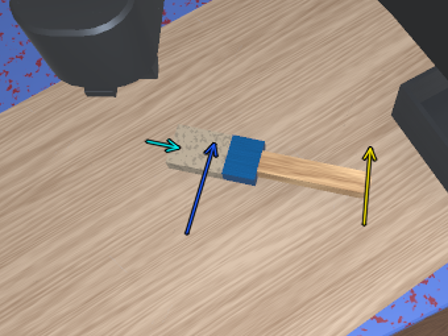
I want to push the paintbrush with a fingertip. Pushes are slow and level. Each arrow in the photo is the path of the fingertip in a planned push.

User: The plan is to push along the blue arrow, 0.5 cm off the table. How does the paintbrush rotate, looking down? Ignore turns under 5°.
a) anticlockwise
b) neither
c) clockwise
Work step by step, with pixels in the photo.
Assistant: The push goes from [186, 233] to [214, 144].
In the photo, it goes mostly up.
The center of mass is at [258, 163].
The push's line passes left of the center of mass.
Pushing up, left of the center of mass, turns it clockwise.
Answer: c
